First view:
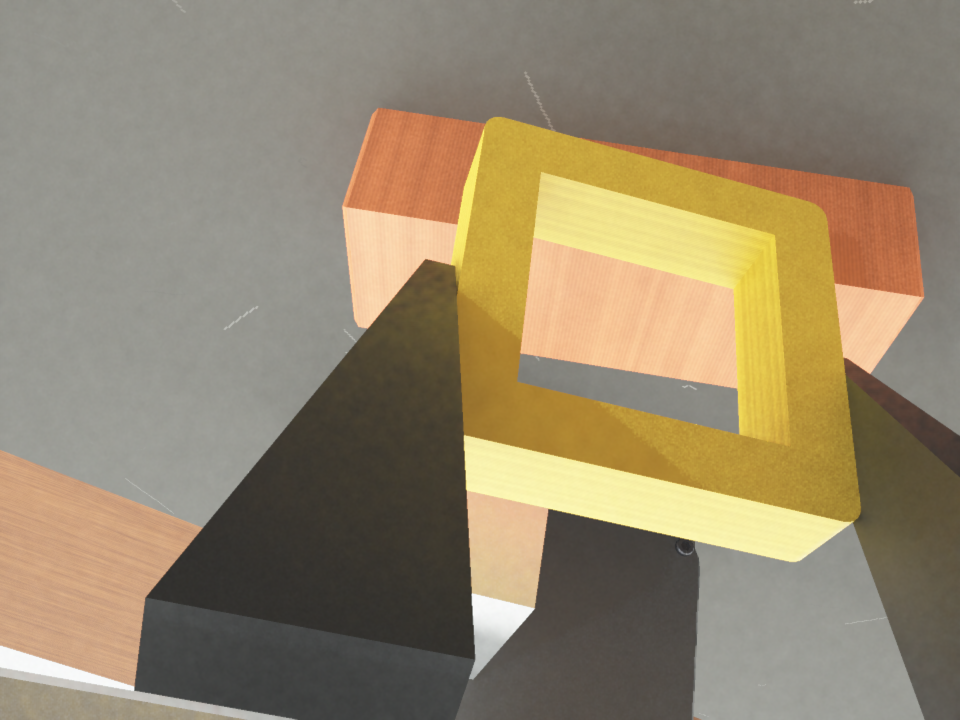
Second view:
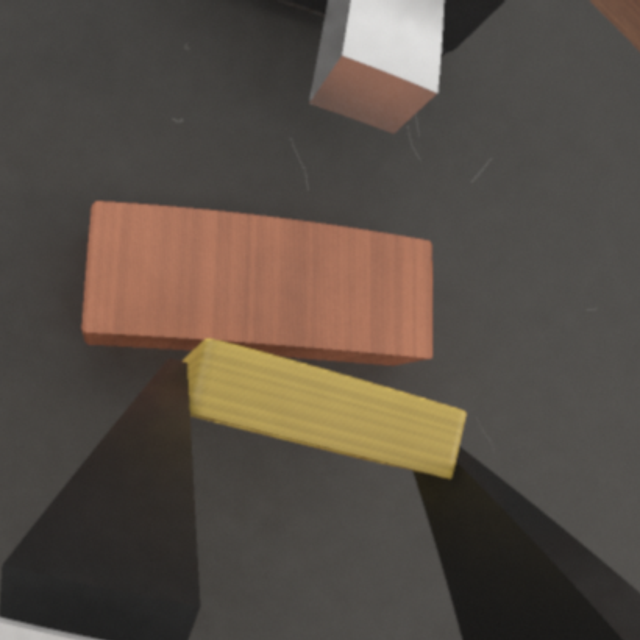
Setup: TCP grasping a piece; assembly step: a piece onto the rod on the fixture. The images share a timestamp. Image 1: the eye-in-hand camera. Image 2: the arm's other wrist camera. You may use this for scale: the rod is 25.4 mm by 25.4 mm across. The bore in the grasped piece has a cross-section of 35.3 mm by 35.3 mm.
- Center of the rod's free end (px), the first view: [484, 535]
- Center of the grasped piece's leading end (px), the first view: [622, 355]
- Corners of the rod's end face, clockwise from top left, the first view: [436, 467], [550, 495], [534, 608], [412, 579]
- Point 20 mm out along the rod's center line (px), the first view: [506, 497]
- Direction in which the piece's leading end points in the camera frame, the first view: [-0.24, 0.53, 0.81]
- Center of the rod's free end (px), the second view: [370, 97]
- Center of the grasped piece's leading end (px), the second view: [308, 382]
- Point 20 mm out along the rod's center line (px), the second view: [360, 162]
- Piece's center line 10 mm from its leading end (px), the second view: [297, 426]
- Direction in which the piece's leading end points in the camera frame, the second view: [0.24, -0.97, 0.01]
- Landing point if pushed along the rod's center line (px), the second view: [359, 90]
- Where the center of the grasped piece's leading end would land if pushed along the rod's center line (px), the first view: [499, 545]
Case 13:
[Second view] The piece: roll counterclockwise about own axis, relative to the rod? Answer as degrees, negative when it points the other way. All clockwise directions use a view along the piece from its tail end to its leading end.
+2
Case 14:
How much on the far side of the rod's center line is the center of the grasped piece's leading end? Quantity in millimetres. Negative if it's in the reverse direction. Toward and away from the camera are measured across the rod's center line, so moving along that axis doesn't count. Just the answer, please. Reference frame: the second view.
-2.2
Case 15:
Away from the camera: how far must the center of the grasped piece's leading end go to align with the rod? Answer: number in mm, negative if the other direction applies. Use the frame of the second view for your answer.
+2.2
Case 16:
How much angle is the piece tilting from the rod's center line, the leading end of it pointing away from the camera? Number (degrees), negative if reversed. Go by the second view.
-1
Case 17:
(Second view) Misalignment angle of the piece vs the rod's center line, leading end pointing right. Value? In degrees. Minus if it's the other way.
+2
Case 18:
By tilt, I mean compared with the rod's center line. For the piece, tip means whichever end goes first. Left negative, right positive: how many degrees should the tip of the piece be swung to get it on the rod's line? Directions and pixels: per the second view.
-2°
